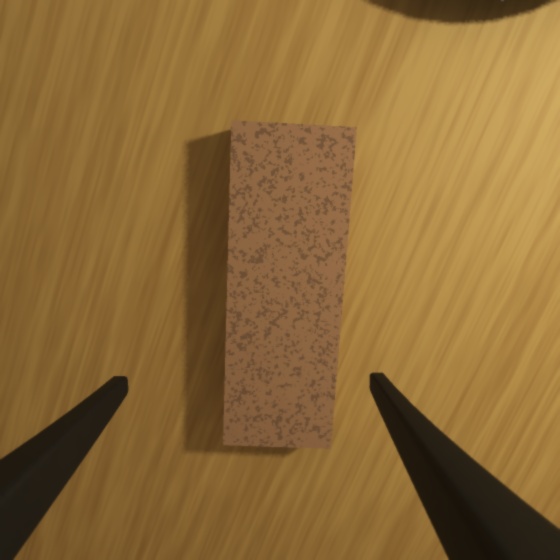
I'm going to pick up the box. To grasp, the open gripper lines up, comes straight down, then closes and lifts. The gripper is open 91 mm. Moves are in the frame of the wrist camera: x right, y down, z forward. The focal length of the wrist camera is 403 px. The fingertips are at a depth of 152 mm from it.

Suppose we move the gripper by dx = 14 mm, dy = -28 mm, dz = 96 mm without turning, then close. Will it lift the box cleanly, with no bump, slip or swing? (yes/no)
yes

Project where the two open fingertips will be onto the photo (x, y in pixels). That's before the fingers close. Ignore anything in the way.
[209, 297] and [357, 296]

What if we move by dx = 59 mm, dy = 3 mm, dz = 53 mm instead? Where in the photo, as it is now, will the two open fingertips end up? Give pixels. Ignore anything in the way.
[283, 363] and [462, 360]

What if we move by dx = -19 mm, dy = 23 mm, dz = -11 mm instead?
[62, 458] and [322, 454]
